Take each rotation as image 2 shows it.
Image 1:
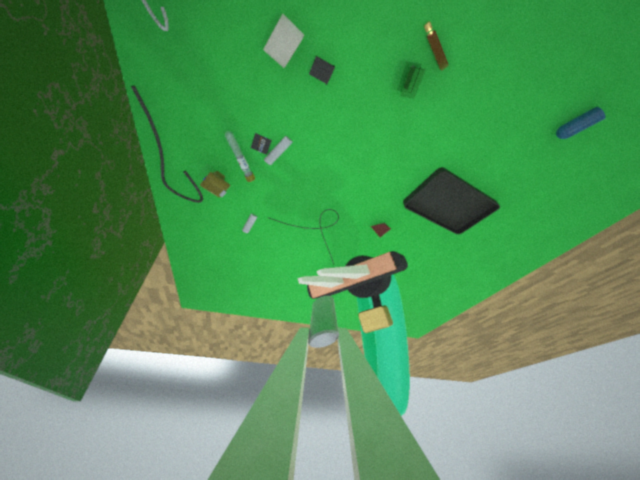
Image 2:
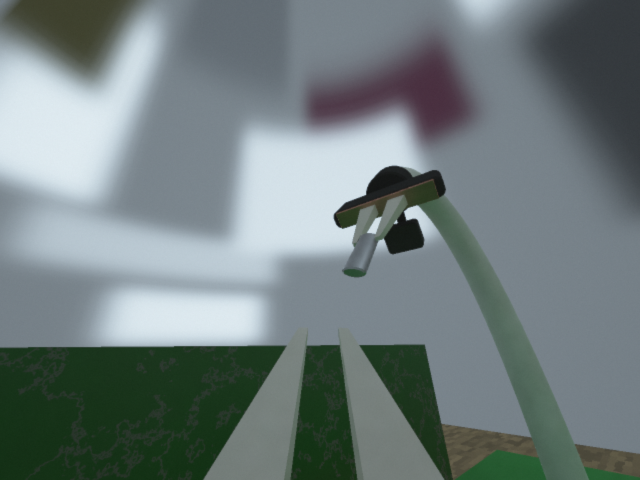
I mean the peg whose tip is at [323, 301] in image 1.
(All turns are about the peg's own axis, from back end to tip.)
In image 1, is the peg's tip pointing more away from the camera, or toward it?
Away
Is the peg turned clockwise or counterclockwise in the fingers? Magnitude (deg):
19° clockwise
